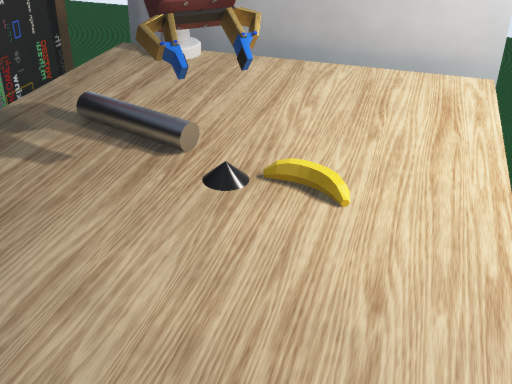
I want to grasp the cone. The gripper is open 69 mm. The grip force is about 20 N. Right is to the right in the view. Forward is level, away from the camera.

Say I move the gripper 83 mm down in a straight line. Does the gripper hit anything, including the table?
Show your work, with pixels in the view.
Path of the gripper's tip: [216, 68] to [217, 137]
Height above the table: 104 mm to 21 mm
After 71 mm, a finger hits the solid steel rod at [184, 127].
Answer: Yes.
